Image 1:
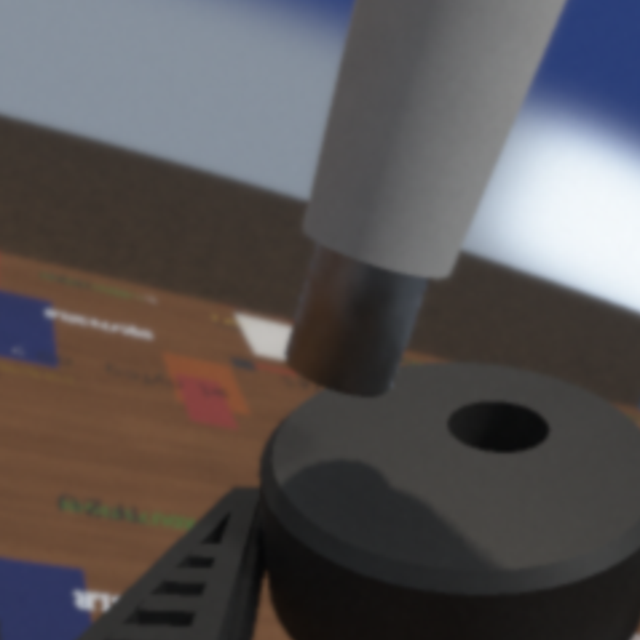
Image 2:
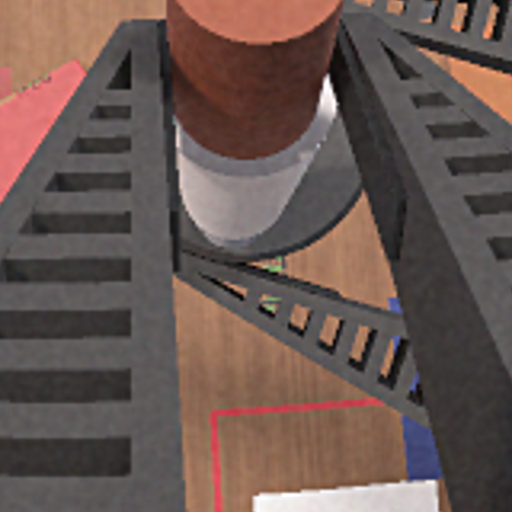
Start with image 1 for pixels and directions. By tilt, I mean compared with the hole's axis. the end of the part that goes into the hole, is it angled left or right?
left
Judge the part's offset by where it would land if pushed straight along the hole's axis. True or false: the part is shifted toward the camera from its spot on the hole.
True
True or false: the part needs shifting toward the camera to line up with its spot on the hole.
False
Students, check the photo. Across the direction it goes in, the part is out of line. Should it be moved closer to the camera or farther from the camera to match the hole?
Farther
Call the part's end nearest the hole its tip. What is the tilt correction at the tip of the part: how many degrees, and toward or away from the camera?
9° away from the camera
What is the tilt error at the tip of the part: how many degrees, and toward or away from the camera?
9° toward the camera
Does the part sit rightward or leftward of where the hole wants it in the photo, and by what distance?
Leftward, 19.0 mm
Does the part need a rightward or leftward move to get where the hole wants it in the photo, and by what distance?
Rightward, 19.0 mm
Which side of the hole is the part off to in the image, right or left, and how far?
Left, 19.0 mm
